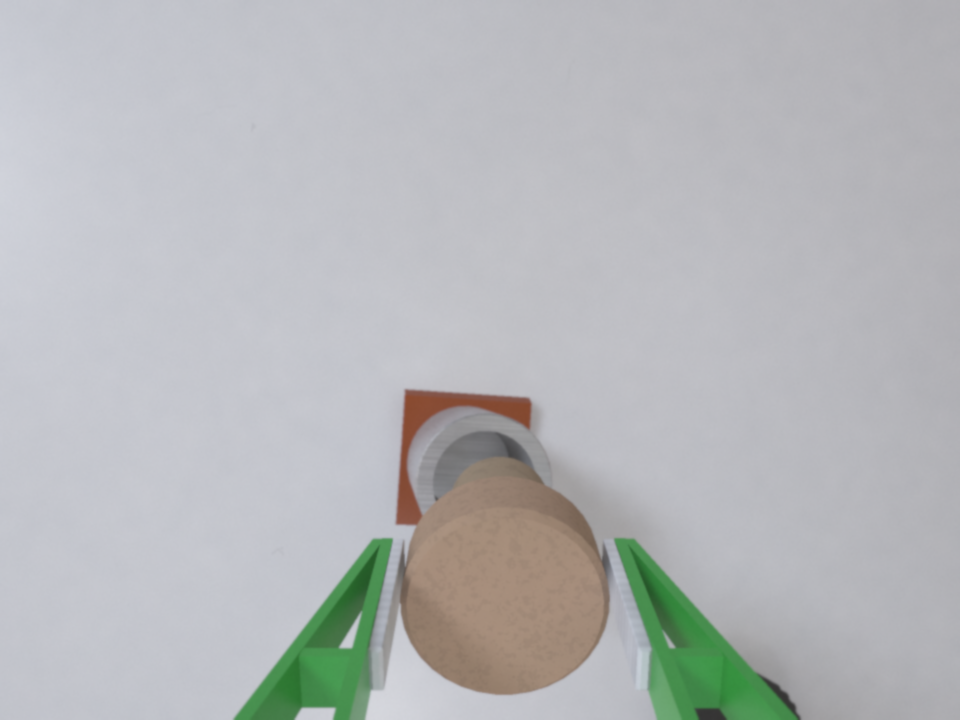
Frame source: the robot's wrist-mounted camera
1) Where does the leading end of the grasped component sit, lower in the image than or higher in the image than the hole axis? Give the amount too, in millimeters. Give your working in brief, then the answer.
Tip at (499, 503), hole at (484, 482)
Gap along the axis ≈ 23.2 mm
Pushed straight in, it lands at (481, 485)
Its miss has a component of 2.0 px down in the image
Scale that way ≈ 4.76 px/mm
Offset = 2.0 / 4.76 = 0.4 mm
Answer: Lower, 0.4 mm
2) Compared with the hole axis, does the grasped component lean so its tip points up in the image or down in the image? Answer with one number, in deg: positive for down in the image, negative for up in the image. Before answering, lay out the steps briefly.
Tip at (499, 503)
30 mm back along its center line: (504, 590)
If it were straight, that would be at (532, 537)
The difference has a component of 54.9 px down in the image
At about 6.96 px/mm, that's 54.9 / 6.96 = 7.9 mm
Its back end leans asin(7.9 / 30) = 15° that way, so its tip points up in the image
Answer: -15
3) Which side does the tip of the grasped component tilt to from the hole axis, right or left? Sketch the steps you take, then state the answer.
Tip at (499, 503)
30 mm back along its center line: (504, 590)
If it were straight, that would be at (532, 537)
The difference has a component of 26.8 px left
At about 6.83 px/mm, that's 26.8 / 6.83 = 3.9 mm
Its back end leans asin(3.9 / 30) = 7° that way, so its tip points right
Answer: Right
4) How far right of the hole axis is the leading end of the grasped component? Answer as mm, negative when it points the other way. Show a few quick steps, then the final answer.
Tip at (499, 503), hole at (484, 482)
Gap along the axis ≈ 23.2 mm
Pushed straight in, it lands at (481, 485)
Its miss has a component of 3.3 px left
Scale that way ≈ 4.71 px/mm
Offset = 3.3 / 4.71 = 0.7 mm
Answer: -0.7
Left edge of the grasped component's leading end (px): (450, 501)
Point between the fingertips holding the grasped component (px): (503, 555)
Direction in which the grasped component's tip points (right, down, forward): [0.00, -0.25, 0.97]
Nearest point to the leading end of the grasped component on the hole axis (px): (503, 500)
